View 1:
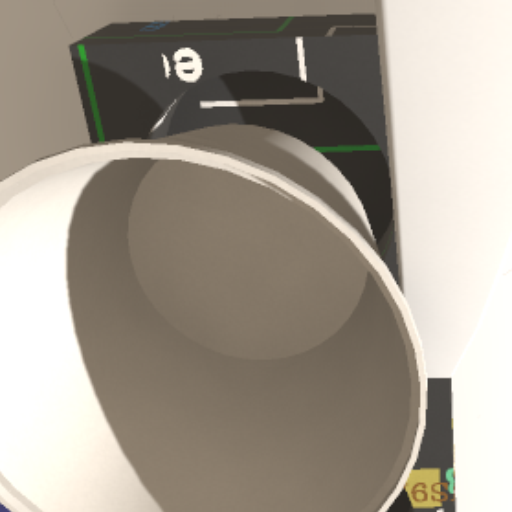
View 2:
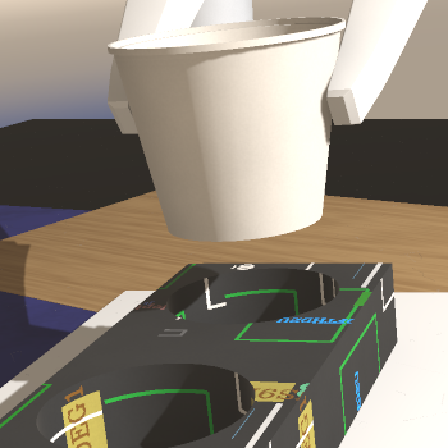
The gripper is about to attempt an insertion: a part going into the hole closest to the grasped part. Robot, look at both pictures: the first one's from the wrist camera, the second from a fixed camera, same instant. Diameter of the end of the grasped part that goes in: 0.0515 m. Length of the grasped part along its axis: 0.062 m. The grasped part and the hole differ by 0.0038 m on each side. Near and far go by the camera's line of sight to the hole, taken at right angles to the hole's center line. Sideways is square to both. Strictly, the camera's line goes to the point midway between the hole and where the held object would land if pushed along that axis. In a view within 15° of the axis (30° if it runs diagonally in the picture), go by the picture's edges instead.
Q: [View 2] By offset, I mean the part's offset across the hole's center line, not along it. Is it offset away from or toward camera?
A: Toward
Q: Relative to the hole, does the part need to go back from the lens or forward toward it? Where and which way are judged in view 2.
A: Back from the lens, 1.1 mm.
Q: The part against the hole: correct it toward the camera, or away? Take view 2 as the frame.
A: away
